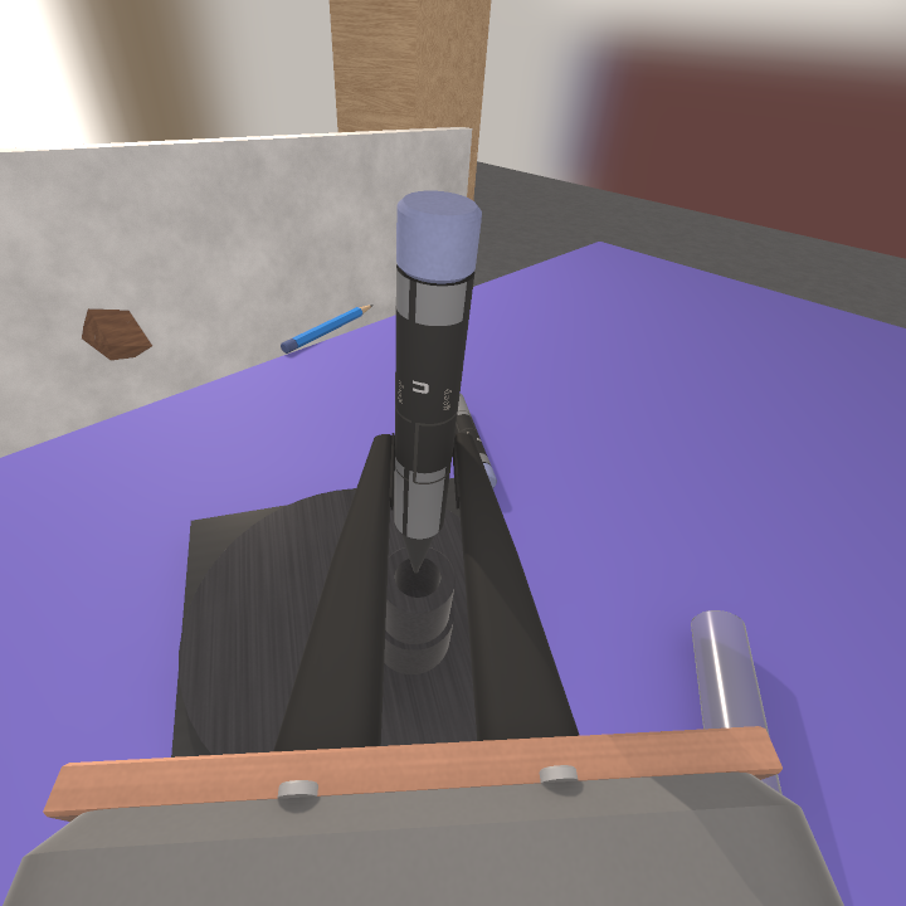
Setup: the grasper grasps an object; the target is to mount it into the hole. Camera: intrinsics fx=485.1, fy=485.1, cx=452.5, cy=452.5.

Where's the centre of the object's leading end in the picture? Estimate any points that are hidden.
(415, 571)
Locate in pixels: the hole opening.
(417, 576)
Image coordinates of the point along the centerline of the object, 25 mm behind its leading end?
(418, 524)
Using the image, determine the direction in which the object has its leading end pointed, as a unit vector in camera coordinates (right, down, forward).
[-0.09, 0.72, 0.69]
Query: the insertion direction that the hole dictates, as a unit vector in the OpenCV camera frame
[-0.10, 0.71, 0.69]
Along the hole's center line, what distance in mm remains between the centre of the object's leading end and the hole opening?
3.6 mm
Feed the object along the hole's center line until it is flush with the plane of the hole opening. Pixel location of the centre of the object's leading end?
(415, 577)
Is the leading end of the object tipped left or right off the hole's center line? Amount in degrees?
0.5° right
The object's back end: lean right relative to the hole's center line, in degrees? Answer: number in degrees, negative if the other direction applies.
-0.5
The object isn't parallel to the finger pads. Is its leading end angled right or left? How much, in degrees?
3.2° left
